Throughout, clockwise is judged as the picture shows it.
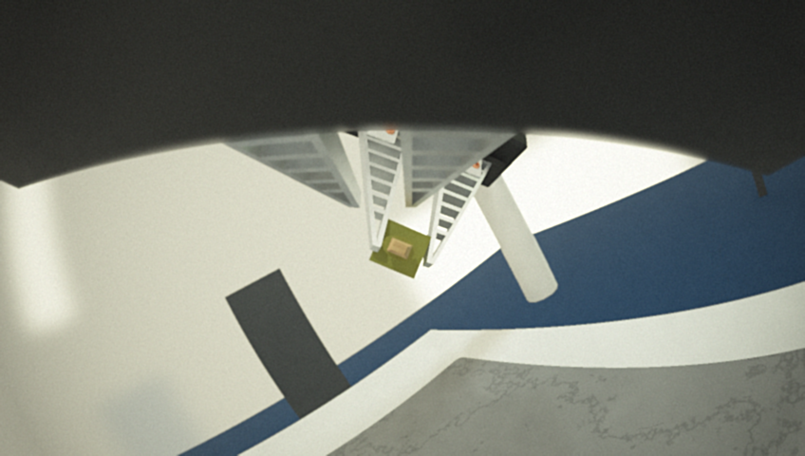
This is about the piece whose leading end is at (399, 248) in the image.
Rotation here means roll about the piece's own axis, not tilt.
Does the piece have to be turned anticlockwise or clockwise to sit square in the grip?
Anticlockwise
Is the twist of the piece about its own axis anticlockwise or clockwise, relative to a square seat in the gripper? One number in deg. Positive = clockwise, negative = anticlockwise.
5
